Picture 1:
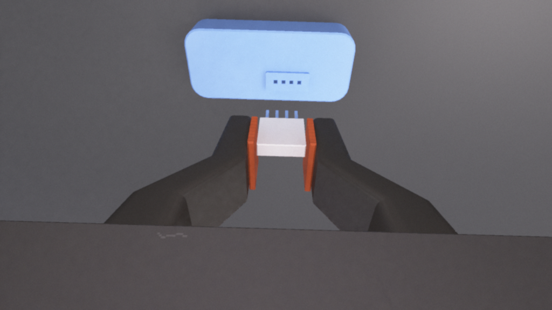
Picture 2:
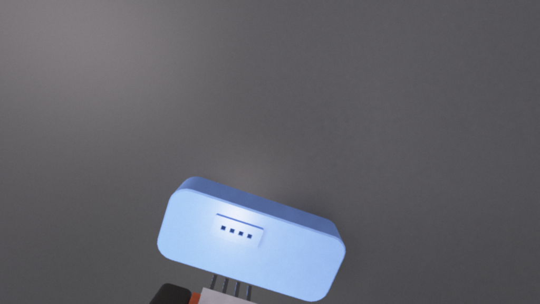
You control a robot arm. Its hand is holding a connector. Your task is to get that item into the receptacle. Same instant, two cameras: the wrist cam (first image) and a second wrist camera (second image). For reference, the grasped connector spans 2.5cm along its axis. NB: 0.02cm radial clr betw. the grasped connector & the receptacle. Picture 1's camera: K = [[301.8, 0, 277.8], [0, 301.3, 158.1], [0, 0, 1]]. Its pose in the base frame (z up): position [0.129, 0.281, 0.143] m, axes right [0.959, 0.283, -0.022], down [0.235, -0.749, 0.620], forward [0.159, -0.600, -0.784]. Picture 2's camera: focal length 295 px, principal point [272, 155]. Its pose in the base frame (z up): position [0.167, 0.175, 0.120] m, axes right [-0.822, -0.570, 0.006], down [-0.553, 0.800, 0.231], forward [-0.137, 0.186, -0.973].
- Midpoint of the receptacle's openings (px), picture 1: [287, 82]
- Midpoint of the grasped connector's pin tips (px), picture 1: [281, 111]
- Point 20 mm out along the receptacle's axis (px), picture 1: [287, 103]
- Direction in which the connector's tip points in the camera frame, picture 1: [0.02, -0.62, 0.79]
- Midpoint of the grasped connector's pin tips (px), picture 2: [232, 281]
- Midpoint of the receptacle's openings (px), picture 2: [236, 232]
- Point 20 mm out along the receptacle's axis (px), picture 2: [229, 263]
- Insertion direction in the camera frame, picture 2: [-0.01, -0.23, 0.97]
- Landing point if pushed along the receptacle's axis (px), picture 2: [241, 235]
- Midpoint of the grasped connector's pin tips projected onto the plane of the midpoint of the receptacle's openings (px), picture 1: [282, 81]
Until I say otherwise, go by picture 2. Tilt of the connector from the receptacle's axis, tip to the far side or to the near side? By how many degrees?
0 degrees
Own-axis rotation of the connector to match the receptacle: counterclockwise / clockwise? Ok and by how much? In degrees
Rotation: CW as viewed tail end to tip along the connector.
0 degrees
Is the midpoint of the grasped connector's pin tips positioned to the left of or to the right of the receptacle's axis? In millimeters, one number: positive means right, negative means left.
2.0
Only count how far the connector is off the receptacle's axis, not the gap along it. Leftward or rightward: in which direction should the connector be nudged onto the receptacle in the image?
Leftward
